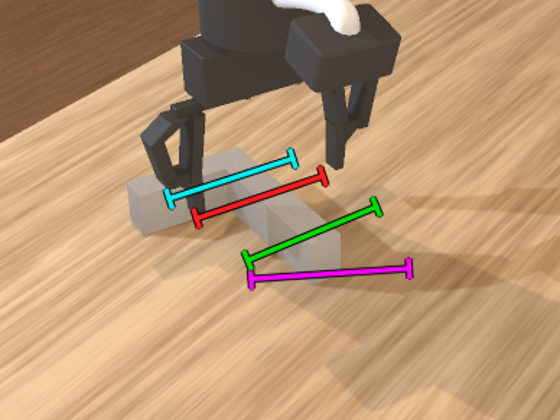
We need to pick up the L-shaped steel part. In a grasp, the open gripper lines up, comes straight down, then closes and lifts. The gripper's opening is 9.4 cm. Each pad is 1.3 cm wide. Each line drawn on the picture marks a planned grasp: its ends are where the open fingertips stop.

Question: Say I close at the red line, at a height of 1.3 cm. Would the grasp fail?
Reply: No
